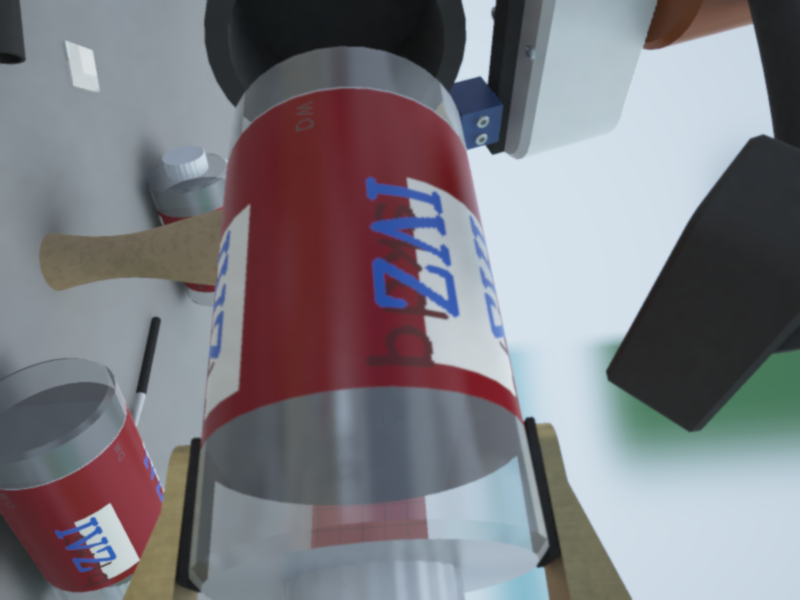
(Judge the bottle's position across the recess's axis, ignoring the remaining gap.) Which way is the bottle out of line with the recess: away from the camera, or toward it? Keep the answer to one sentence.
It is out of line away from the camera.
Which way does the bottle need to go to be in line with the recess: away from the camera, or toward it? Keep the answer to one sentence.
It needs to go toward the camera.
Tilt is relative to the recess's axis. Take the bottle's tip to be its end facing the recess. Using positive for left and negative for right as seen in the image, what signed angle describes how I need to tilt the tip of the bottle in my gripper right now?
2°
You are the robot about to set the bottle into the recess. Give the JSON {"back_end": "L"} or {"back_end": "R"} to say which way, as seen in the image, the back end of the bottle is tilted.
{"back_end": "L"}
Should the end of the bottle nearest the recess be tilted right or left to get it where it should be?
left
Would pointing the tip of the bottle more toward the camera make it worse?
Yes
